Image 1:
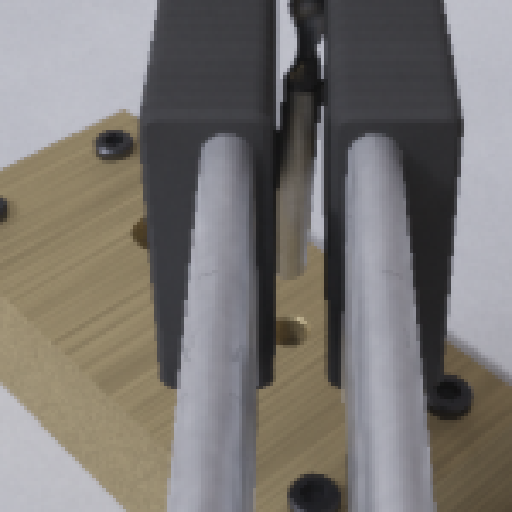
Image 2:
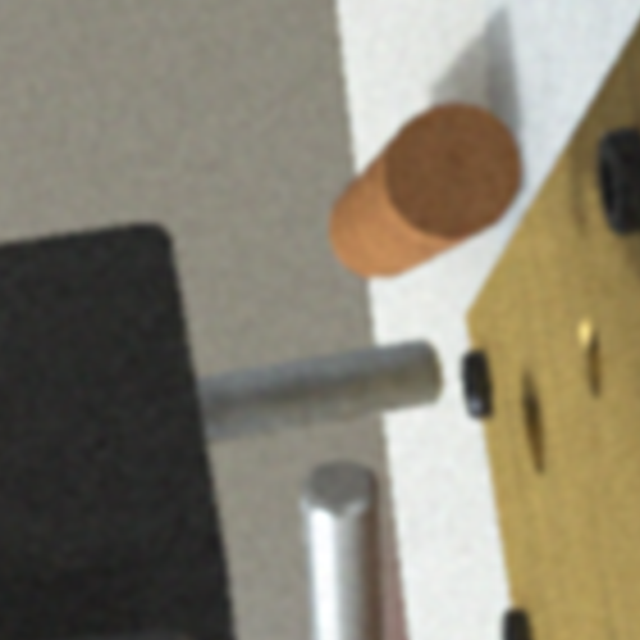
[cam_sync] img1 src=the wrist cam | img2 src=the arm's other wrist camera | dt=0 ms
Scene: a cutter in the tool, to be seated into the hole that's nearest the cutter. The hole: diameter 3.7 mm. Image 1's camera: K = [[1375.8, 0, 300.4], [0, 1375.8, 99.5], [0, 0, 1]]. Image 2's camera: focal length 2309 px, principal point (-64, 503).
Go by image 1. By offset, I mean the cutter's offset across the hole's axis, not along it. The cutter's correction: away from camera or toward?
Toward the camera.
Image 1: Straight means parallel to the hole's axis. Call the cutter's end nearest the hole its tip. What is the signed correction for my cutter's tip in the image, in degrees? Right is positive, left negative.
3°
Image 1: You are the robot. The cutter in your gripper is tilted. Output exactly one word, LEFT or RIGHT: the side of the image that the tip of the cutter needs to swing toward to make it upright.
RIGHT
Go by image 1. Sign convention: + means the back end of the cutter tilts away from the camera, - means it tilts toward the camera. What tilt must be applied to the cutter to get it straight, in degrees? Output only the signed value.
+9
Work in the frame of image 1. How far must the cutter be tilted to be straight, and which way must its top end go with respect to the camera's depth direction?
9 degrees, top end away from the camera
